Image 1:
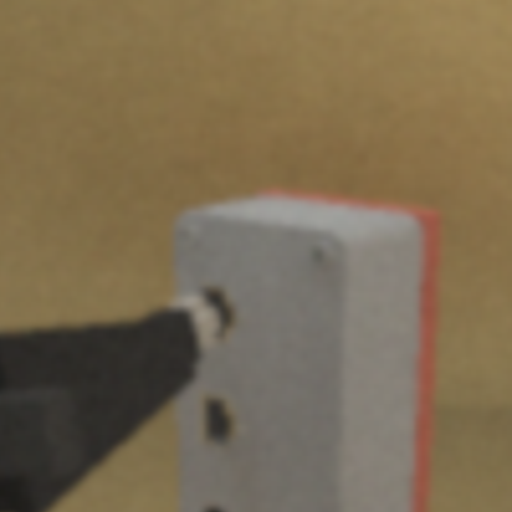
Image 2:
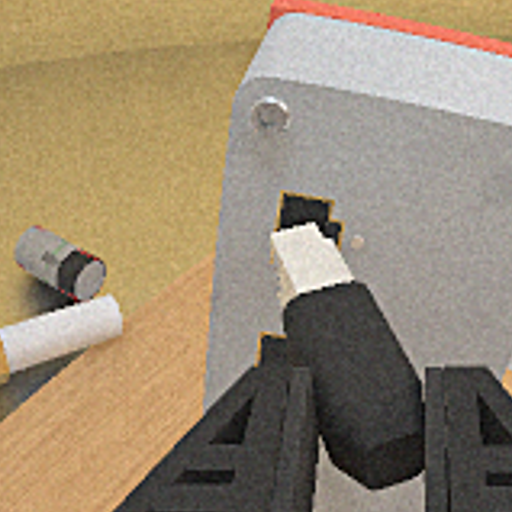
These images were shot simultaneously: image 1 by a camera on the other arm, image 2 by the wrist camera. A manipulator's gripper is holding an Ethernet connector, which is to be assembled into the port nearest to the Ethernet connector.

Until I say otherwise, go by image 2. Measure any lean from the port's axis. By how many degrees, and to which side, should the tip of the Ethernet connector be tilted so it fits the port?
23.1° to the right
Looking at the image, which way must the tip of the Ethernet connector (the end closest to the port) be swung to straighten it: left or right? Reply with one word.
right
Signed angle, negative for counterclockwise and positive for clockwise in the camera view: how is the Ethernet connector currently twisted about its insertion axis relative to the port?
-13.2°
